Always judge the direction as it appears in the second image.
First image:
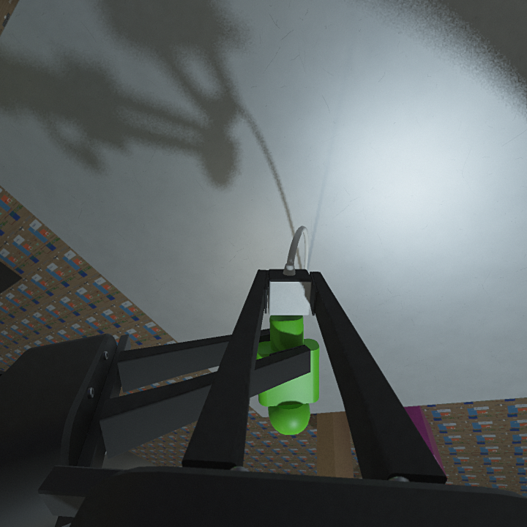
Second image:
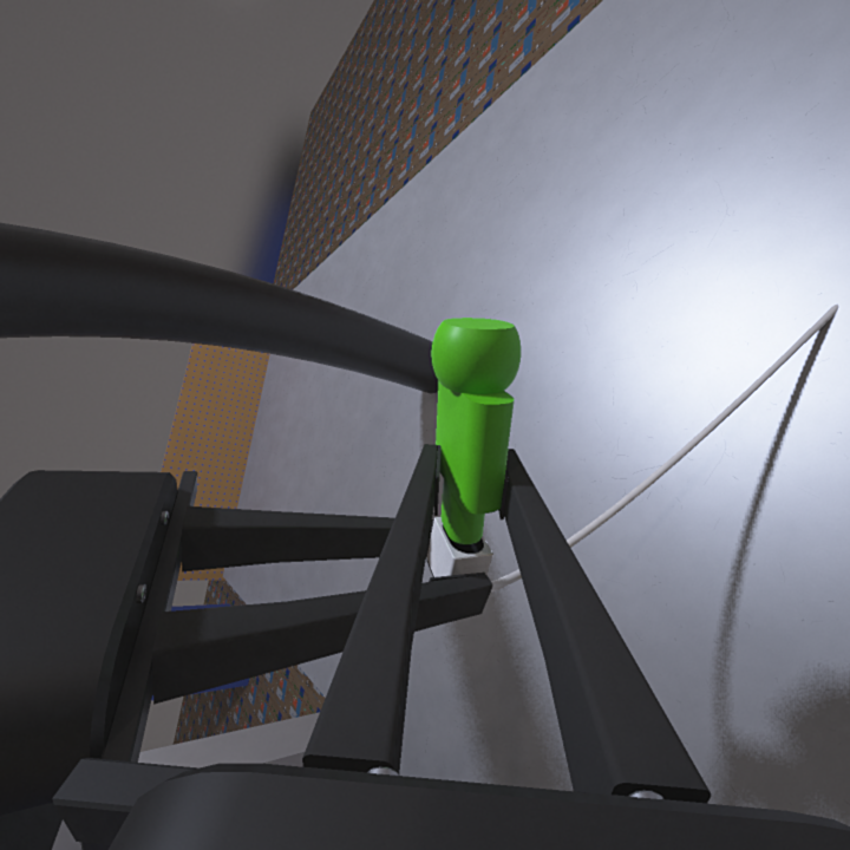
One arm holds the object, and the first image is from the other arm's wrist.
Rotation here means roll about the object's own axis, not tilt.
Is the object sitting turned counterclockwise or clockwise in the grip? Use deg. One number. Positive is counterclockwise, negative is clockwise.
18.3
